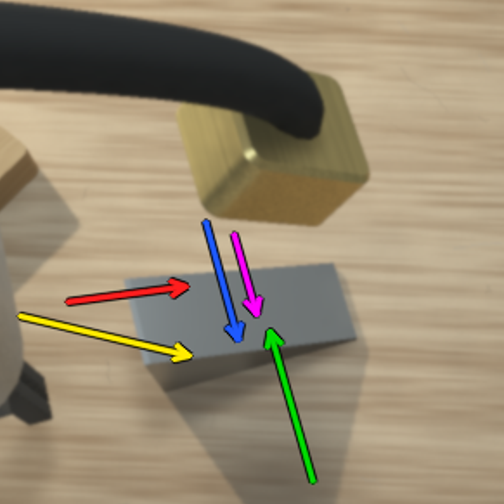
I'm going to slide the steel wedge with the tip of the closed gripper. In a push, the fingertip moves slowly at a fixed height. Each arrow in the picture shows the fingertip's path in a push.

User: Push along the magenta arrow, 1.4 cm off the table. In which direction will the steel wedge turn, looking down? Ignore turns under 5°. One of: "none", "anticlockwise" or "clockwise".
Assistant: clockwise
